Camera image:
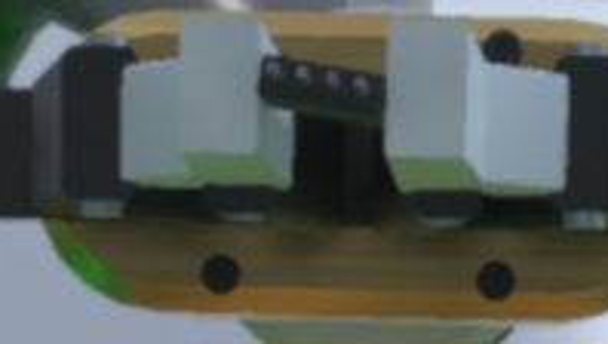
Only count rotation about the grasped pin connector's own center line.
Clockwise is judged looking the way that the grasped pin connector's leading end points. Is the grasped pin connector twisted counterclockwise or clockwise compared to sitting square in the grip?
counterclockwise

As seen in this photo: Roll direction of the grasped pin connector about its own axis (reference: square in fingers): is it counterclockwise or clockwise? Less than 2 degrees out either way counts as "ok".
clockwise

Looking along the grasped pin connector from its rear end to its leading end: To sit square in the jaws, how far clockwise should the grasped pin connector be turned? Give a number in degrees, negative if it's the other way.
9

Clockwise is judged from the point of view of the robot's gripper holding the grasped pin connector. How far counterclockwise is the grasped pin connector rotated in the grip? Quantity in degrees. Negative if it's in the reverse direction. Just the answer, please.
9
